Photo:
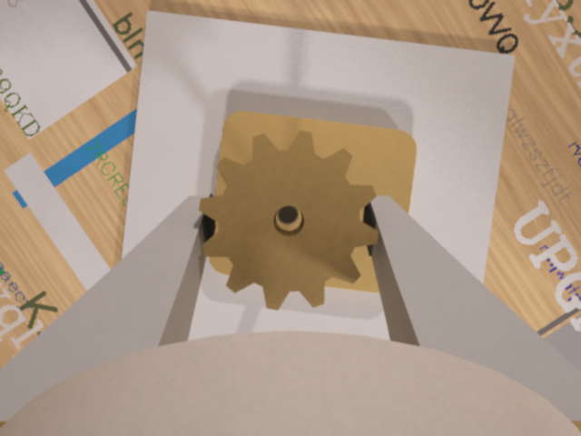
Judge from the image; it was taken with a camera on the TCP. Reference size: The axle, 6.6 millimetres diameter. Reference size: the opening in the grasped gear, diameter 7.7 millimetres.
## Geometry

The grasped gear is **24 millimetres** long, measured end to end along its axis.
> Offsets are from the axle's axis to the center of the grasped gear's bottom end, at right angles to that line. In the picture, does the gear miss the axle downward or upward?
It misses downward in the picture.

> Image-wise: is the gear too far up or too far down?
Too far down
